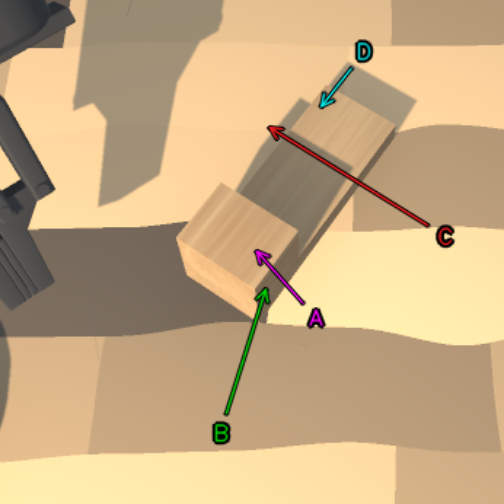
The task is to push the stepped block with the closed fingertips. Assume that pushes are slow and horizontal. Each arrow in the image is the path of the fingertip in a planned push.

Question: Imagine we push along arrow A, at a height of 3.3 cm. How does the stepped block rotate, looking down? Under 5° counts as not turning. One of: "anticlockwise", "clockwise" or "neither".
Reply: clockwise
